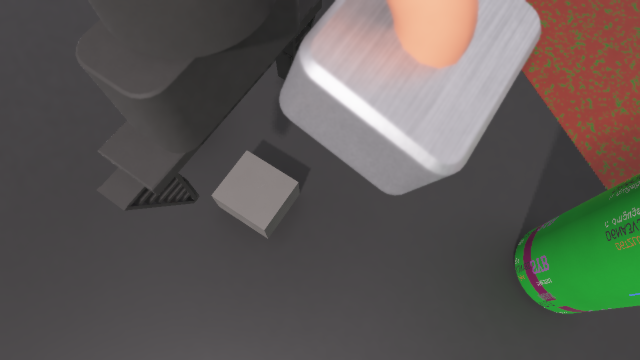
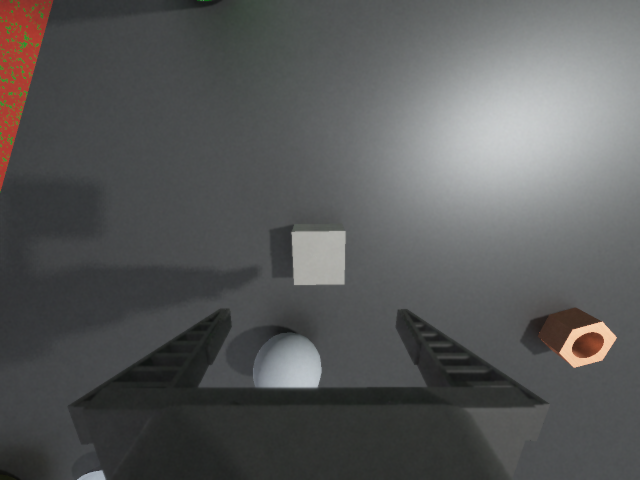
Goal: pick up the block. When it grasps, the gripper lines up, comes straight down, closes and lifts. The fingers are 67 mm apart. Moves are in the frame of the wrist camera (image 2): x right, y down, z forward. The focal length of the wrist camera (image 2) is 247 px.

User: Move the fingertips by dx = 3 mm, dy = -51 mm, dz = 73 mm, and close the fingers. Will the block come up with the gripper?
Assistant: No.
